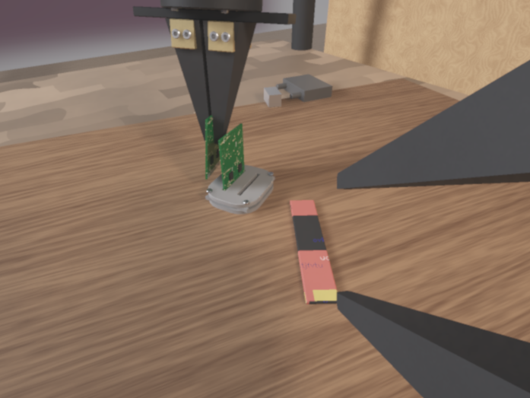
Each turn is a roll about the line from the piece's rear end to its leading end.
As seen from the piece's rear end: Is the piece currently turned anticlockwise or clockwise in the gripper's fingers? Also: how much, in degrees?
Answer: 5° anticlockwise

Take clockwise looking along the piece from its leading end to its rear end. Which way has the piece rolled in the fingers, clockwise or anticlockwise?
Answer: Clockwise
